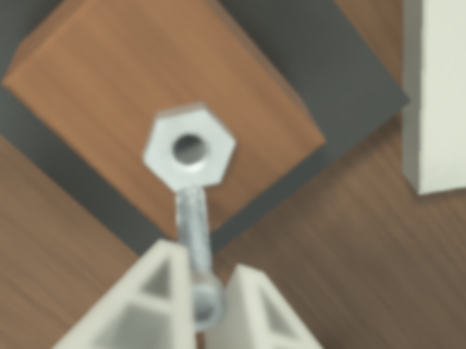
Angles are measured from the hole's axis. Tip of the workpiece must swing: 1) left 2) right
1

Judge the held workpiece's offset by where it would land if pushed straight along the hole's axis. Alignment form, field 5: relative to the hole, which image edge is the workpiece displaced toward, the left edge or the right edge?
Left edge

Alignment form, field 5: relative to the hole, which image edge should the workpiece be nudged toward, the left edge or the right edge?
Right edge

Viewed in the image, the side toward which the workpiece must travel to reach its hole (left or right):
Right

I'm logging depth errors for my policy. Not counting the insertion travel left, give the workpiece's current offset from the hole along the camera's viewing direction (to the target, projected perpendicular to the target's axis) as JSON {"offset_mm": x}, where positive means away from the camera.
{"offset_mm": 3.7}

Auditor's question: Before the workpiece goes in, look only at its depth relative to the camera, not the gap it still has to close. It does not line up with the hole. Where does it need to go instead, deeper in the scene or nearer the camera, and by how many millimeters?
Nearer the camera, 3.7 mm

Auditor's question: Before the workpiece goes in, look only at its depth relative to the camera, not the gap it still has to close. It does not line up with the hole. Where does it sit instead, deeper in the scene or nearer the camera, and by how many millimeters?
Deeper in the scene, 3.7 mm
